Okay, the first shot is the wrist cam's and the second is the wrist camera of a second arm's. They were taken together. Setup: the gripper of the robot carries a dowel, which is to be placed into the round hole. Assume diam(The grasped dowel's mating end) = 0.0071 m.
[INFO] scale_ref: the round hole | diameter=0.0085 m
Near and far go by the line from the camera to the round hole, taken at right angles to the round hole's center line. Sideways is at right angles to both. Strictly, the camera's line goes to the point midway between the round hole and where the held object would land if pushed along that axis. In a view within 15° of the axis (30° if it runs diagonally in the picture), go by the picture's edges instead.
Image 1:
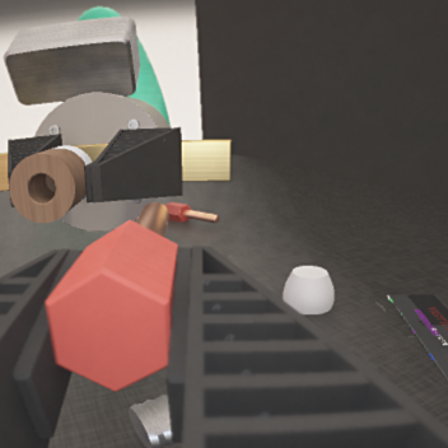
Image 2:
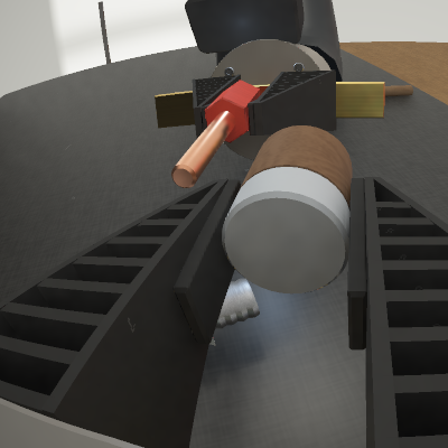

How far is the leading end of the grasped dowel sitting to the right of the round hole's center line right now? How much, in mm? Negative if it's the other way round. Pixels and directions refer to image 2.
-23.5

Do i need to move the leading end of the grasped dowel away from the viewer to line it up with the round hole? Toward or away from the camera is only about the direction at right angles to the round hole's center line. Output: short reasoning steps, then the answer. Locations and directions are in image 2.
Image 2: tip at (182, 178), round hole at (303, 170)
Image 1: tip at (155, 215), round hole at (41, 188)
Let g be the gap along the axis, d the offset away from image 2's camera, and s the offset to the right in image 2
s ≈ -23.5 mm
In image 2 it looks -8.9 mm out along the axis: 0.48 g - 0.84 d - 0.27 s = -8.9
In image 1 it looks 18.9 mm across the axis (down is positive): 0.98 d + 0.2 s = 18.9
Solving: g = 10.4 mm, d = 24.1 mm
Final answer: No

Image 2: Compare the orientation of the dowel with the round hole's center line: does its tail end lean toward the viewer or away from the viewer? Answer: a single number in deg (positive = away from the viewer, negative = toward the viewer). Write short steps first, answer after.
Tip at (182, 178)
50 mm back along its center line: (234, 110)
If it were straight, that would be at (235, 111)
The difference has a component of 0.3 px toward the viewer
At about 2.52 px/mm, that's 0.3 / 2.52 = 0.1 mm
Its tail end leans asin(0.1 / 50) = 0° that way
Final answer: 0
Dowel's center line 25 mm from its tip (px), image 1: (143, 244)
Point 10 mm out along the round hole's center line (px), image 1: (28, 195)
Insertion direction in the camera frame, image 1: [0.01, -0.42, 0.91]
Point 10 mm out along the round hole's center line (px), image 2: (308, 150)
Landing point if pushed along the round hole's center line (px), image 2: (166, 200)
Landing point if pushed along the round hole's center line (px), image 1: (159, 206)
